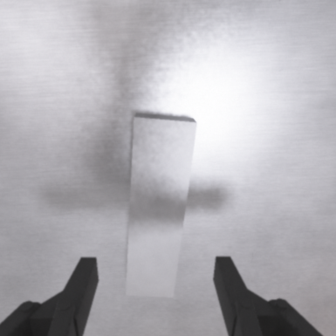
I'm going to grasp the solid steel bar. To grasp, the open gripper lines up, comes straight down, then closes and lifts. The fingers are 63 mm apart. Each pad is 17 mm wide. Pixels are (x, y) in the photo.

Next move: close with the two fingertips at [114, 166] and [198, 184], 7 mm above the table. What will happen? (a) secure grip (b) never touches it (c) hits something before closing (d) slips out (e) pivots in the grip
e
